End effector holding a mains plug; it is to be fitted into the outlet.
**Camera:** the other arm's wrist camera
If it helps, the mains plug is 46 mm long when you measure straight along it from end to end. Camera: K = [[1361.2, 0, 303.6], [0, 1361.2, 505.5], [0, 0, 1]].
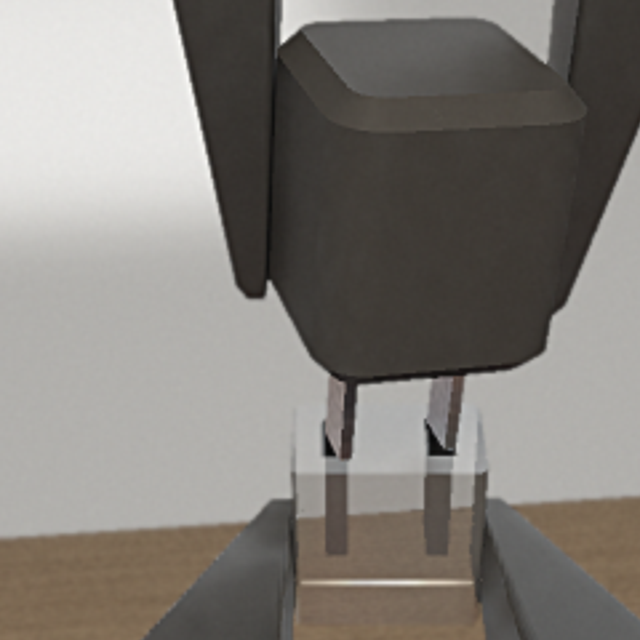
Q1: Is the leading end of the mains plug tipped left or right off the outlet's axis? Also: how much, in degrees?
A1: 4° left
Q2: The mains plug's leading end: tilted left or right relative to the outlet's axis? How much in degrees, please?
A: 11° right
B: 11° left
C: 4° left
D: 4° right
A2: C
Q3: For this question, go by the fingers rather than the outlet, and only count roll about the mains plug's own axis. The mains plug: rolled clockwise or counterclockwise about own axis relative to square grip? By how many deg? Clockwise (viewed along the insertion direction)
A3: 17° counterclockwise
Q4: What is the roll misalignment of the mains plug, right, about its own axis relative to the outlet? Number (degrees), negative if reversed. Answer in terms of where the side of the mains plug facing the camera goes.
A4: 16
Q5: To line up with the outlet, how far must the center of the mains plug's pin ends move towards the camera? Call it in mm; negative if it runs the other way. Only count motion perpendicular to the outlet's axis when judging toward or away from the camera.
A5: -5.9
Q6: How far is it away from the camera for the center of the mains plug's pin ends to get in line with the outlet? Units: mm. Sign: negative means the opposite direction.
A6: 5.9
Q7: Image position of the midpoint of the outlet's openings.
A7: (388, 437)
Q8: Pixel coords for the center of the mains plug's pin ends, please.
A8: (389, 442)
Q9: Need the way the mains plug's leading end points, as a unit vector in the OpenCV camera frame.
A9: [-0.05, 0.81, 0.58]
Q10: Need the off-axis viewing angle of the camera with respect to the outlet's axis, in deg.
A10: 57
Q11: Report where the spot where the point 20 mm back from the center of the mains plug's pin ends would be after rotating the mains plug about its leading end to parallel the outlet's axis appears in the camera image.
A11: (393, 288)
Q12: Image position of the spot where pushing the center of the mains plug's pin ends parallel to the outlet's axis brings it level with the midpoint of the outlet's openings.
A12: (389, 464)
